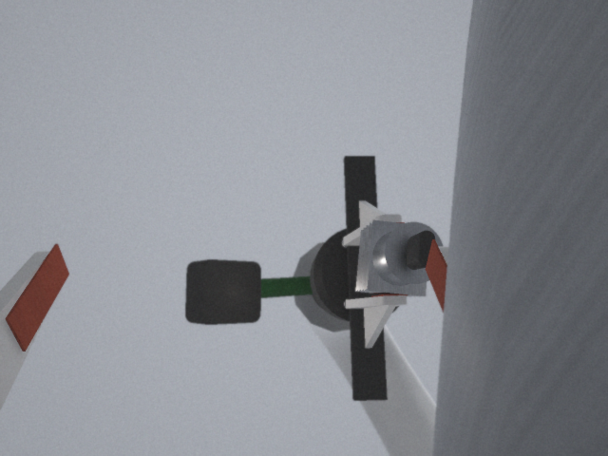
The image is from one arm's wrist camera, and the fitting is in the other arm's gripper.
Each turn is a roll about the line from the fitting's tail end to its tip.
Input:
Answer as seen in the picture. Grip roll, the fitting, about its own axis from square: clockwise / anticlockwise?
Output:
clockwise

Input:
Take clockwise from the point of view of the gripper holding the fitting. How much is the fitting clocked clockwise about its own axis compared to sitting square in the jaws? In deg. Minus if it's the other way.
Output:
-7

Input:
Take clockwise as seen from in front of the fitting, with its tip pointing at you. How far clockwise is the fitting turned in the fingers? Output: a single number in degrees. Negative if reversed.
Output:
7

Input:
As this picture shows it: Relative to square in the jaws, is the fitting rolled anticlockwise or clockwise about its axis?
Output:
clockwise
